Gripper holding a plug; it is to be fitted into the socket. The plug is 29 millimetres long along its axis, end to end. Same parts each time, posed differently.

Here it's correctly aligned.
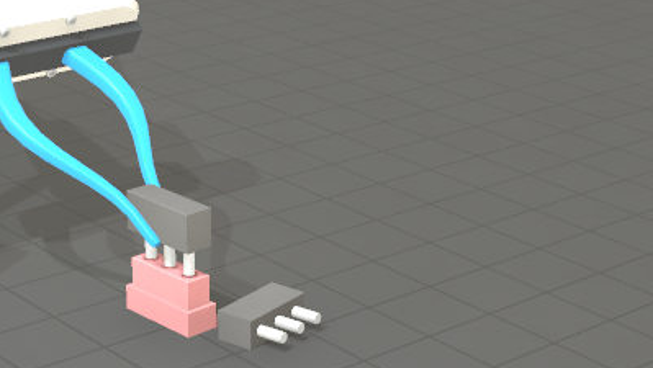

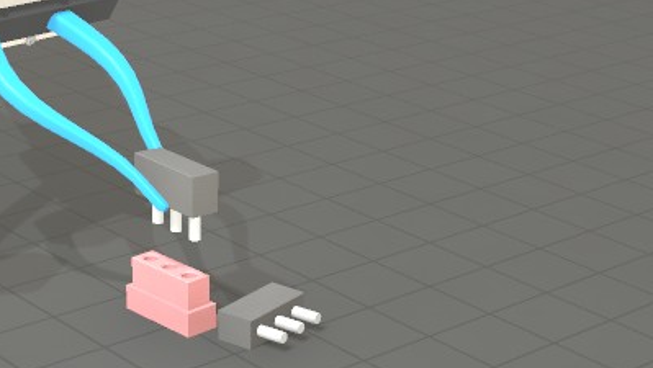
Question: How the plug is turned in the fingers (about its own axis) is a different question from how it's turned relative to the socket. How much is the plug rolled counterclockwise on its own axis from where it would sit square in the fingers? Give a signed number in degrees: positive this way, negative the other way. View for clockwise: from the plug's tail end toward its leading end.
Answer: -10.8
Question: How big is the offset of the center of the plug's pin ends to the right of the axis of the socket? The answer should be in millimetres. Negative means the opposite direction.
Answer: 3

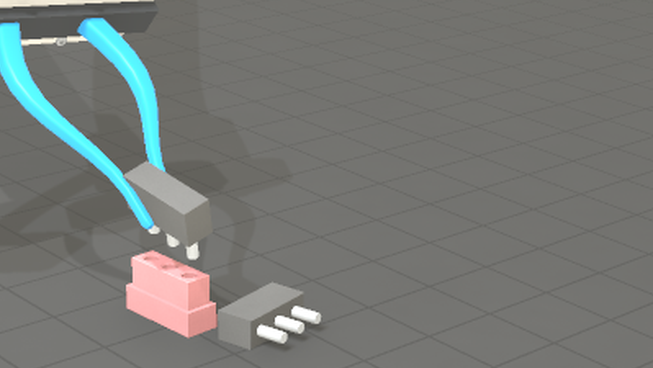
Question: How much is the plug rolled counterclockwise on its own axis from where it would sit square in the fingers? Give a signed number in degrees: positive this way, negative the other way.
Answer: 2.3
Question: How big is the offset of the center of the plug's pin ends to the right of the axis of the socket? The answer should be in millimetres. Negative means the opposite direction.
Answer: 2

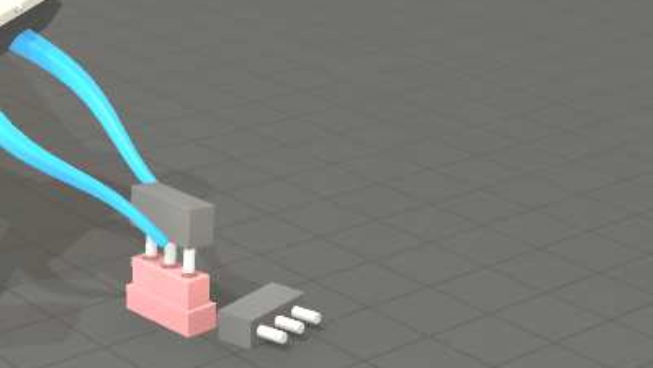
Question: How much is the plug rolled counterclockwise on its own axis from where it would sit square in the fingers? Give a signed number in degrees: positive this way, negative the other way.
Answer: -27.1
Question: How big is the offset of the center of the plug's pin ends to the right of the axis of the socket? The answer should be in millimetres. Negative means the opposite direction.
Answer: 0
